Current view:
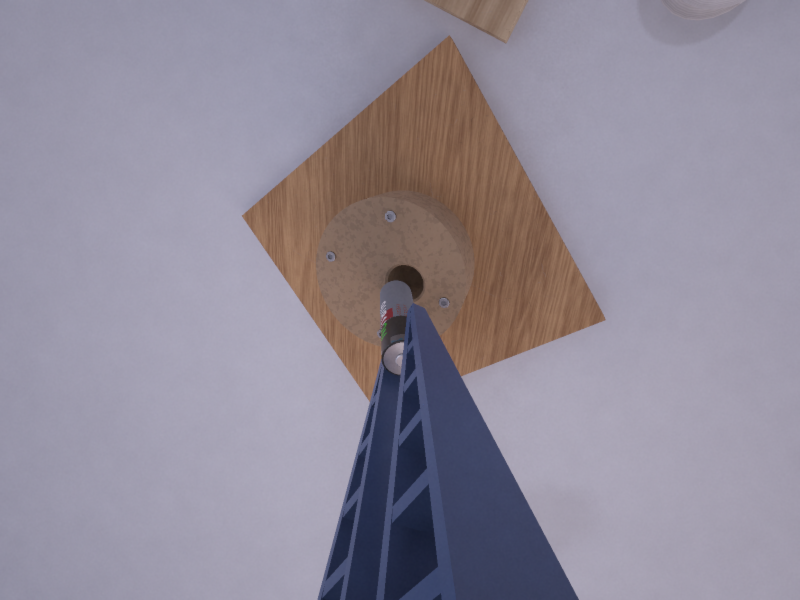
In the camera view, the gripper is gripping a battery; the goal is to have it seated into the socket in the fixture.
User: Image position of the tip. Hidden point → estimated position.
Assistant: [395, 294]
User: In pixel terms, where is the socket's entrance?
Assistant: [404, 283]
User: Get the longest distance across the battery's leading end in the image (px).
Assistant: 32 px
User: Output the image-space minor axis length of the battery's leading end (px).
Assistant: 28 px
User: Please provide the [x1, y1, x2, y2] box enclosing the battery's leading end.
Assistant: [379, 280, 411, 308]
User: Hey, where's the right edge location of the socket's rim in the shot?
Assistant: [423, 285]
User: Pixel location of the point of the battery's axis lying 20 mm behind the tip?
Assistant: [398, 315]
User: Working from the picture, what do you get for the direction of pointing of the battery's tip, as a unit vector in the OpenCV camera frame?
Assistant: [-0.06, -0.44, 0.90]
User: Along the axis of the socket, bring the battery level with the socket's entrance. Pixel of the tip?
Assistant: [398, 292]
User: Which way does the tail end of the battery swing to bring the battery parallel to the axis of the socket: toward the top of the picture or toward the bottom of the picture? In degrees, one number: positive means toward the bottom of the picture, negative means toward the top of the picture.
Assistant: -3.9
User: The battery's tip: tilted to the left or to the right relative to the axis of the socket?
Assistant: left
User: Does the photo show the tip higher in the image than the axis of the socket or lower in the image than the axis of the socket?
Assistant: lower
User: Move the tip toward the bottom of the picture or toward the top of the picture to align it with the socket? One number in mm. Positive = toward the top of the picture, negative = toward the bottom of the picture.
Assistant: +4
